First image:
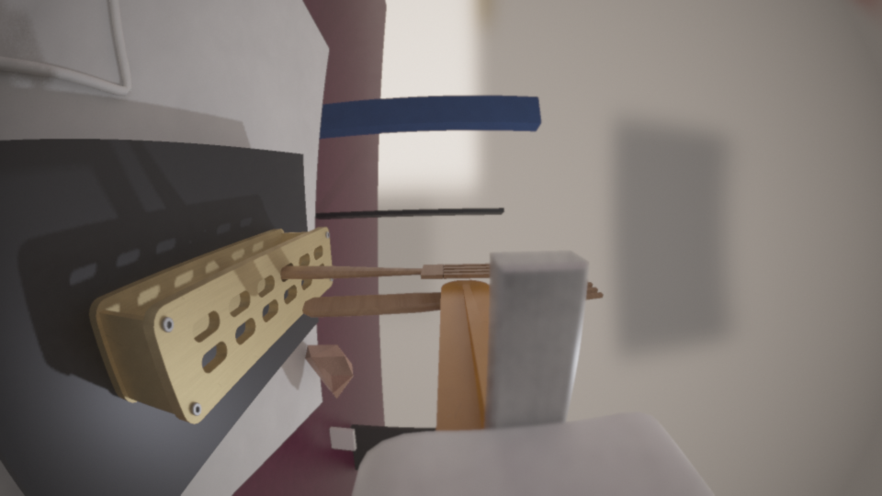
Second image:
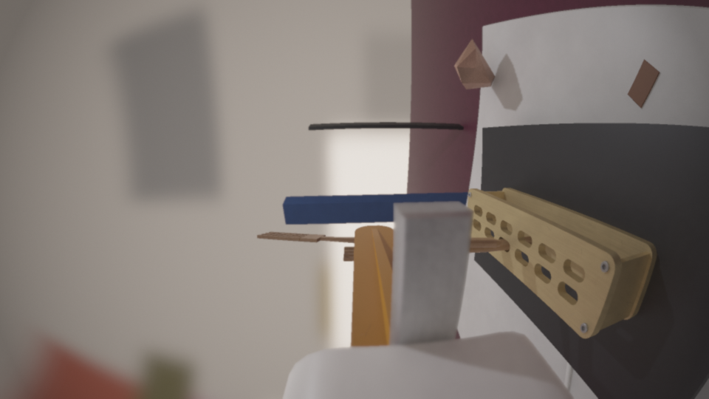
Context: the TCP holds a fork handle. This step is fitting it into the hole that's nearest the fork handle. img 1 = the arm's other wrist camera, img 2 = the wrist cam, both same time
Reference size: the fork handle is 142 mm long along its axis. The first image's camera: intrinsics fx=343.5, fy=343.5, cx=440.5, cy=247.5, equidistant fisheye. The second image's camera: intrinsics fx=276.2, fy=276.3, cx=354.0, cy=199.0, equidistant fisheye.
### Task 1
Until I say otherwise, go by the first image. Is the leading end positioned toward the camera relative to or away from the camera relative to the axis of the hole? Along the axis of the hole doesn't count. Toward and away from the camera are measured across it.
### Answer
away
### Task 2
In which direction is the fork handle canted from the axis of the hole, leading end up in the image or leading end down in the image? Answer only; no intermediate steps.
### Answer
down
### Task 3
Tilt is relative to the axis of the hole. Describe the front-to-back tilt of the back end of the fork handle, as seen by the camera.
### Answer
Leaning away from the camera
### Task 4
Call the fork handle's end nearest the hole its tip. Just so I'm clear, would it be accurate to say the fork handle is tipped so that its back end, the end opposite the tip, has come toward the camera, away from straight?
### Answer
No
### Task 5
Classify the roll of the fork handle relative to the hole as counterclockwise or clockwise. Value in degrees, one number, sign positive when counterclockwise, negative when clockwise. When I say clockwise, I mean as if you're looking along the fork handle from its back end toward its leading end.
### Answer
+12
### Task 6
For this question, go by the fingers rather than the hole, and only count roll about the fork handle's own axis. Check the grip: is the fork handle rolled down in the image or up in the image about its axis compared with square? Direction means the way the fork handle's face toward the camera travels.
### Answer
down
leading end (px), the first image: [304, 307]
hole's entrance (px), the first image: [270, 310]
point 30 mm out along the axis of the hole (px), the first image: [329, 312]
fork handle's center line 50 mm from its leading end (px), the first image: [414, 302]
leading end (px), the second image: [499, 242]
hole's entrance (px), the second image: [524, 238]
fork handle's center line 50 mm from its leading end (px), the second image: [415, 241]
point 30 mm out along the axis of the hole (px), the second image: [481, 242]
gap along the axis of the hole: 17.0 mm
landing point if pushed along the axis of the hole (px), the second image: [522, 240]
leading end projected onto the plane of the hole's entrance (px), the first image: [272, 305]
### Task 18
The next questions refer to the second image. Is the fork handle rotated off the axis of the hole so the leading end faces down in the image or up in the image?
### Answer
down
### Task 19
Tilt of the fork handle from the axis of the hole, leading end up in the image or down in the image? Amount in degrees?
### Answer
down, 4°
